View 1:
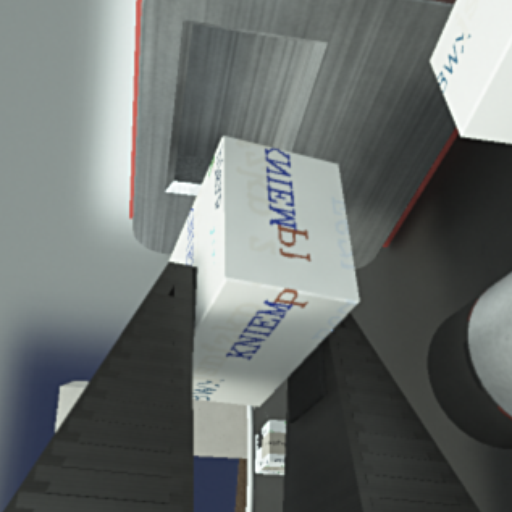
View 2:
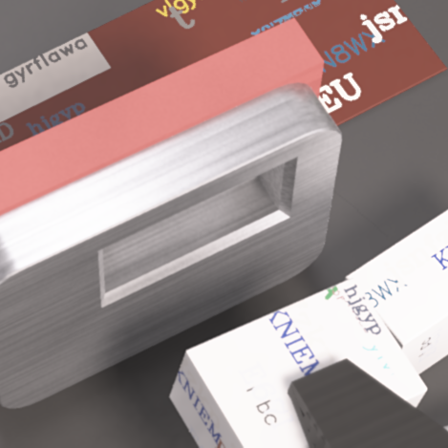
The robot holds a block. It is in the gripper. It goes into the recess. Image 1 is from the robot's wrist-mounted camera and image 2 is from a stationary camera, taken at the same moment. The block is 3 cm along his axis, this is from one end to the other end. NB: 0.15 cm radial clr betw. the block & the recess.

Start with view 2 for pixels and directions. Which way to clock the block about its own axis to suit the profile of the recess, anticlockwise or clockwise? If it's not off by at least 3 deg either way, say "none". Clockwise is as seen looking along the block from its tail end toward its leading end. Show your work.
Across its leading end, its midline runs from (177, 373) to (341, 300)
Matched to the recess, that would run from (175, 380) to (344, 293)
So it's rolled about 10° clockwise
=> Anticlockwise
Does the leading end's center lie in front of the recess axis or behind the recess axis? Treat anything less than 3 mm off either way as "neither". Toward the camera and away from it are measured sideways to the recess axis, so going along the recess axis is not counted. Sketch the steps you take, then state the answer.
View 2: leading end at (260, 336), recess at (198, 233)
View 1: leading end at (241, 223), recess at (235, 126)
Let g be the gap along the axis, d the offset away from view 2's camera, and s the offset to the right in view 2
s ≈ -0.1 mm
In view 2 it looks 26.6 mm out along the axis: 0.92 g + 0.4 d = 26.6
In view 1 it looks 1.4 mm across the axis (right is positive): 0.99 d - 0.1 s = 1.4
Solving: g = 28.3 mm, d = 1.4 mm
=> neither
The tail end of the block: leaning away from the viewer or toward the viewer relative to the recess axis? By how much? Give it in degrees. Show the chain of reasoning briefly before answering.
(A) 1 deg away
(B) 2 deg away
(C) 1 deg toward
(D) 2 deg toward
If it were straight, the block would be seen about 70° from end-on
It's seen about 72° from end-on
Its tail end leans 72 - 70 = 2° away from the viewer, so its leading end points toward the viewer
=> B
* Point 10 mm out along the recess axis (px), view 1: (235, 158)
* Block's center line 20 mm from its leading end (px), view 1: (244, 306)
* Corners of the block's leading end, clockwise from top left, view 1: (223, 134), (338, 162), (255, 287), (164, 271)
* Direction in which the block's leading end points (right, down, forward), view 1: [-0.03, -0.83, 0.56]
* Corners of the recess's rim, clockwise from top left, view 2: (106, 251), (289, 164), (283, 216), (109, 300)
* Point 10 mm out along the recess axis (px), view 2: (219, 268)
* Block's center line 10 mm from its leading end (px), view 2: (284, 373)
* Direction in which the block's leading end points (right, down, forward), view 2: [-0.48, -0.77, 0.41]
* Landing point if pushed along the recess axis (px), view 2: (199, 235)
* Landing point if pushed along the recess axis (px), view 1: (242, 126)
